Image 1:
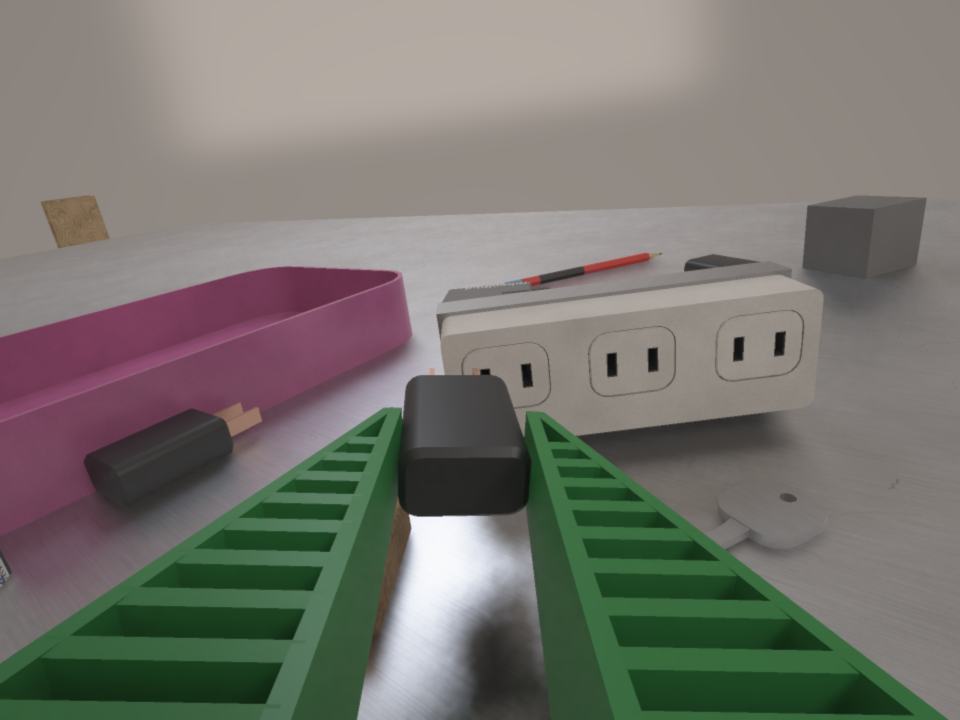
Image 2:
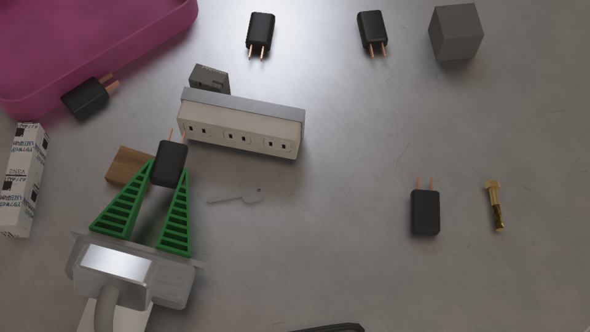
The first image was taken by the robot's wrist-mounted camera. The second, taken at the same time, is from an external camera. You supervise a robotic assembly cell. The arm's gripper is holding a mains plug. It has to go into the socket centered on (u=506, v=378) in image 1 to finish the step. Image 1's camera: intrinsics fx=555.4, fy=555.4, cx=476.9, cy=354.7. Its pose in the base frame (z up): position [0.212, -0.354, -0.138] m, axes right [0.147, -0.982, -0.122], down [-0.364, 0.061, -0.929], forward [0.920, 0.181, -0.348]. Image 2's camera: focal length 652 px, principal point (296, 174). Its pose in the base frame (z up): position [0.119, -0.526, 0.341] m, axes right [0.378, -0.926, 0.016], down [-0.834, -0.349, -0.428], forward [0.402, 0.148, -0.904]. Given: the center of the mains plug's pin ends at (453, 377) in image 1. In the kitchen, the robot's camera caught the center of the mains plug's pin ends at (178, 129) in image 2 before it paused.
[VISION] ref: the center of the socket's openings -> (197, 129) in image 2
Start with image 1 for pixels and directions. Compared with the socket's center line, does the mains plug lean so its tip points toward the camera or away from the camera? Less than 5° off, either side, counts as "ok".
ok
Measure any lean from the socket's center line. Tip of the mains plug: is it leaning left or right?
Left.
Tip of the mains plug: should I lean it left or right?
Right.
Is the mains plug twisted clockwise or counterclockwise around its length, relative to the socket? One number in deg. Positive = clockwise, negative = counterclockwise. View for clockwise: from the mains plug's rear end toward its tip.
9.1
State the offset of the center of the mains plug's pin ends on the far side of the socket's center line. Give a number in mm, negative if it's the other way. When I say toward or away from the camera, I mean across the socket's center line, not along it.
-5
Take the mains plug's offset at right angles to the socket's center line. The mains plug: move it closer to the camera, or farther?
Farther
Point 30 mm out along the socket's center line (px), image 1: (515, 422)
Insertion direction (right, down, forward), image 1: [-0.03, -0.35, 0.94]
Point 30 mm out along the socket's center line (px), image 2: (188, 156)
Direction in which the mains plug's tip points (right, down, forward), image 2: [0.15, -0.89, 0.42]
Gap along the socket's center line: 7 mm
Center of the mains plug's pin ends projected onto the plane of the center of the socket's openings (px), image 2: (180, 123)
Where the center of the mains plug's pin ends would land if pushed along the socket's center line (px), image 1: (453, 368)
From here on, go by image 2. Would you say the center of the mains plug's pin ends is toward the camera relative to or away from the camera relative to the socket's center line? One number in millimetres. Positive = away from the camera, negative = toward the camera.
-1
